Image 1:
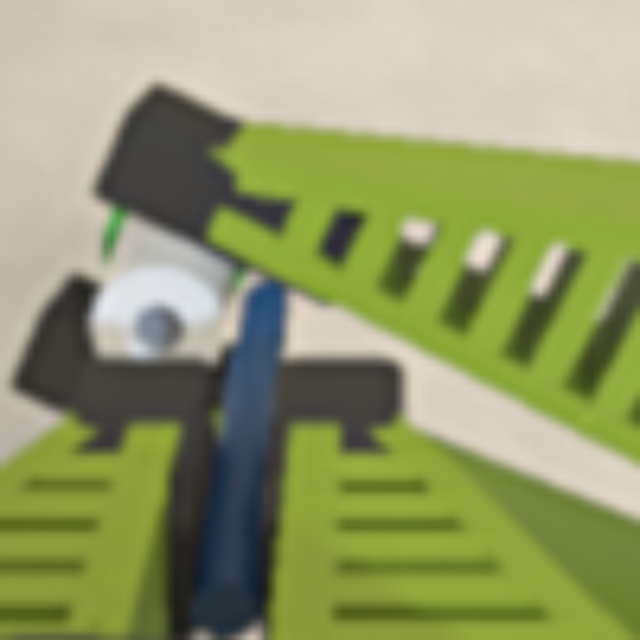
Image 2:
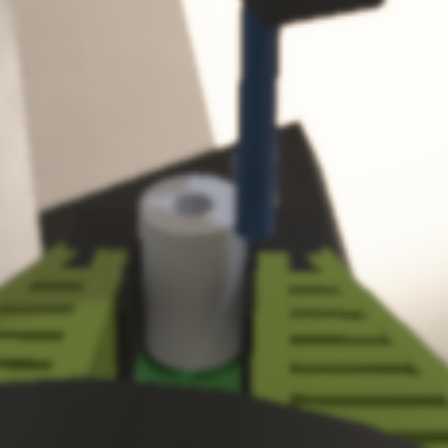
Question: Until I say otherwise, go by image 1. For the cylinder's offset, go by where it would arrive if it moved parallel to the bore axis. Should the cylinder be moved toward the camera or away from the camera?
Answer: away from the camera
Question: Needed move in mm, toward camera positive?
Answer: -5.2 mm
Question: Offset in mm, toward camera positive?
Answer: 5.2 mm
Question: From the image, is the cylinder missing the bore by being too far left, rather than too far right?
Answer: No
